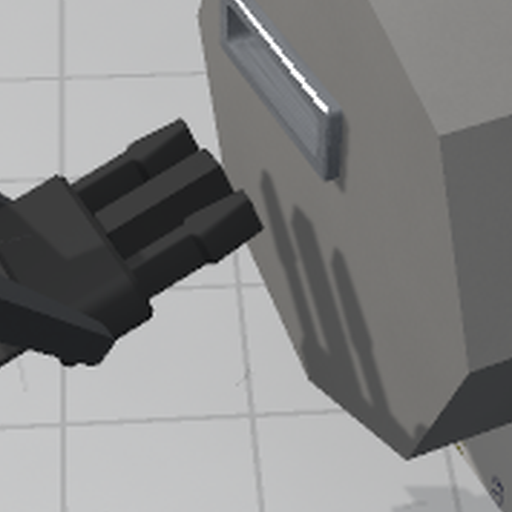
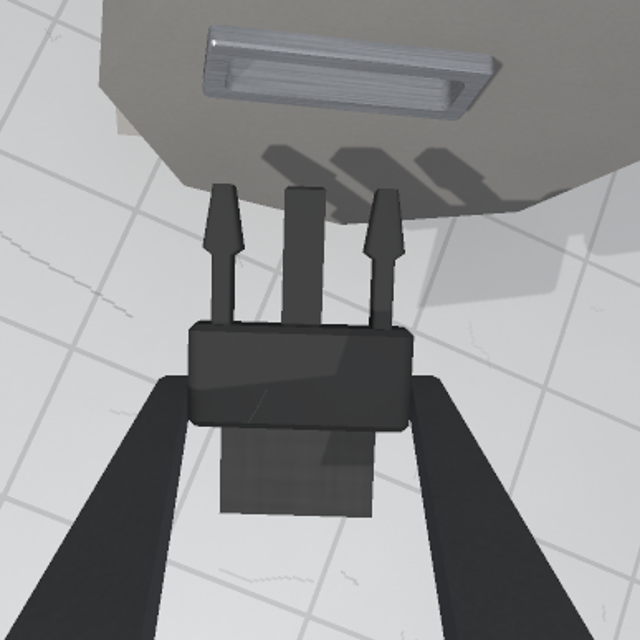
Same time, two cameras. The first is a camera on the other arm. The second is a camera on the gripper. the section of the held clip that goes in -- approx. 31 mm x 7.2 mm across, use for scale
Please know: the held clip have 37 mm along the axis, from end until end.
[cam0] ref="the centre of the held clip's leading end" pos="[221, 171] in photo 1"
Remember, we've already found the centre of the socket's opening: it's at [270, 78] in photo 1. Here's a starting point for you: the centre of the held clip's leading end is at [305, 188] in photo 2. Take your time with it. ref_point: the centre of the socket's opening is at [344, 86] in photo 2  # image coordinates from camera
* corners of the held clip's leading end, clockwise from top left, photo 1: [180, 116], [249, 197], [265, 230], [196, 148]
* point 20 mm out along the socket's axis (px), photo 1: [149, 112]
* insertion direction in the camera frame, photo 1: [0.90, -0.26, 0.35]
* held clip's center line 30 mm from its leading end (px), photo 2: [299, 381]
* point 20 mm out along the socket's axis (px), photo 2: [344, 227]
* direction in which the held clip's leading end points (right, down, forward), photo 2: [0.03, -0.99, -0.16]
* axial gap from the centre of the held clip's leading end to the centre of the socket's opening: 7.1 mm
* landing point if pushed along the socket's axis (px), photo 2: [305, 144]
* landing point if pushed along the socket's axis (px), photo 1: [262, 159]

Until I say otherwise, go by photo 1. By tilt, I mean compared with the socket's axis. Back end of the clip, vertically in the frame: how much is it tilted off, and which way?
15°, down

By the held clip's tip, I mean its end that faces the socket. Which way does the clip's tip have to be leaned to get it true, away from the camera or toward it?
Away

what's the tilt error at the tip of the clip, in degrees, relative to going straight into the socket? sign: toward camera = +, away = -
+12°

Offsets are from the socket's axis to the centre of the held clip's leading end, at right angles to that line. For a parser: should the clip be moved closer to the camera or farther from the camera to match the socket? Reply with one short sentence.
It should be moved closer to the camera.

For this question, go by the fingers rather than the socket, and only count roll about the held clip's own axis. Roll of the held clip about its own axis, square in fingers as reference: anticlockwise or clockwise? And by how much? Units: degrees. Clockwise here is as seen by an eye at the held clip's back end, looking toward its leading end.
0°

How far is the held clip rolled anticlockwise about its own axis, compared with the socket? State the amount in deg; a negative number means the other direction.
10

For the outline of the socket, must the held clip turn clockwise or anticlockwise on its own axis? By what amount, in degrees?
clockwise, 10°
